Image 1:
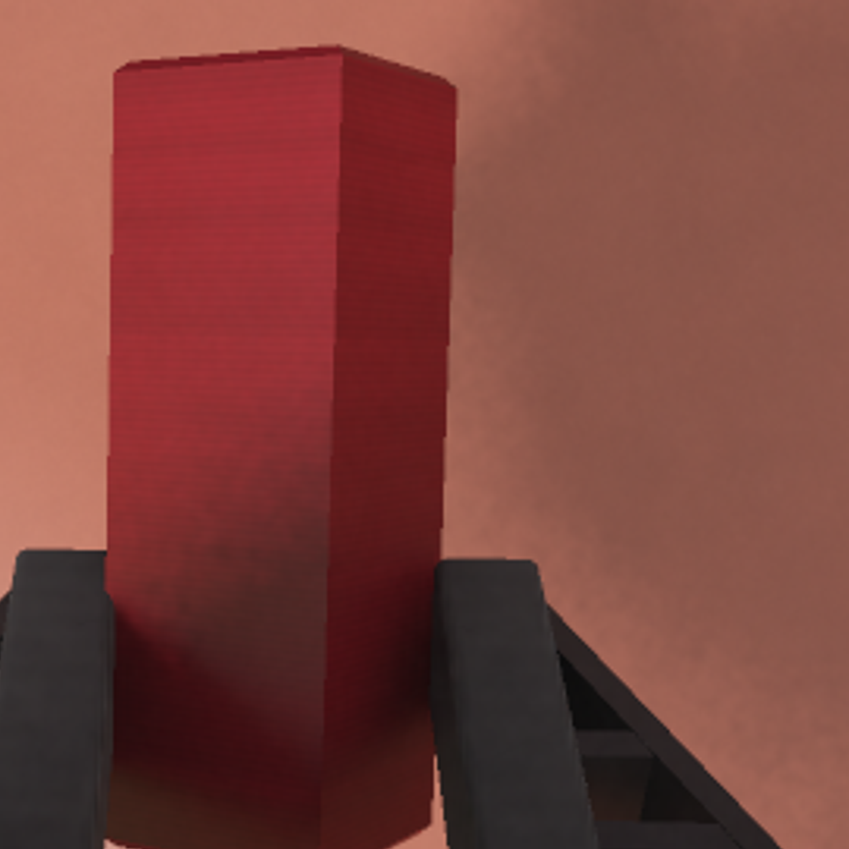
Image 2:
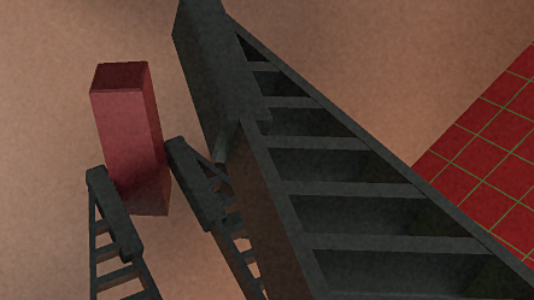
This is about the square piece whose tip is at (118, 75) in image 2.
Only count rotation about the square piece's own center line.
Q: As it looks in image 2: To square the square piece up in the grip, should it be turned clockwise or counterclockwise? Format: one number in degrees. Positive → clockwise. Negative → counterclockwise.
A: -32
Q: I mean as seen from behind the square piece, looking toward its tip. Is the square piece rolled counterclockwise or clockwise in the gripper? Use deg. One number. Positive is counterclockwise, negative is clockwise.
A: 32
